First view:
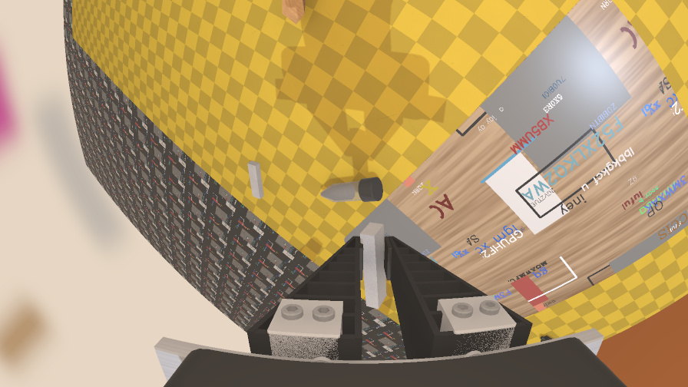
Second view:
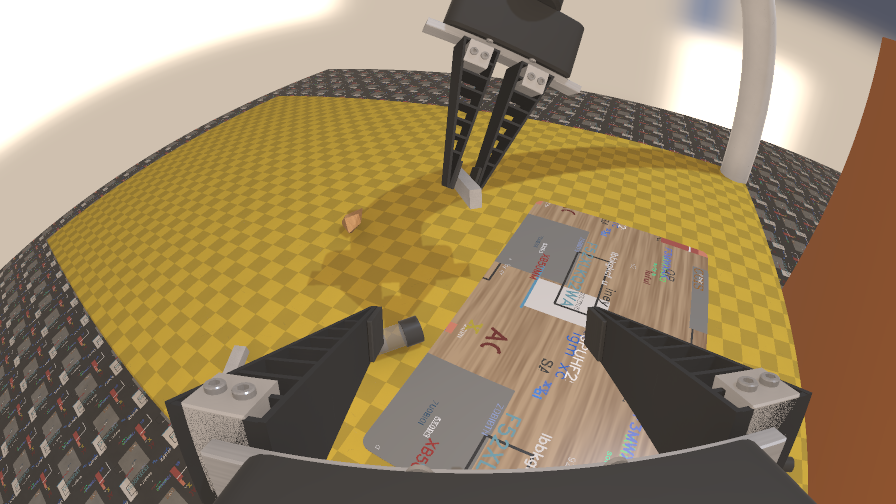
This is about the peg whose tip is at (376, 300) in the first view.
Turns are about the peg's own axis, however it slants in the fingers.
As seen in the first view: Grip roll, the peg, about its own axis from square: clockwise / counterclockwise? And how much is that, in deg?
clockwise, 25.7°
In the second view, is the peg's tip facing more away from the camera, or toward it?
toward
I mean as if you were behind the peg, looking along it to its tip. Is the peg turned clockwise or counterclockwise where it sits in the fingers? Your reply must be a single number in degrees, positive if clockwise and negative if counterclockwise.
25.7
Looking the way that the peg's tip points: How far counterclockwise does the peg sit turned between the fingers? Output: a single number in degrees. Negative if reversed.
-25.7
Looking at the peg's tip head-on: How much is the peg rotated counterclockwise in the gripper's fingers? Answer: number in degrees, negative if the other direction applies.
25.7
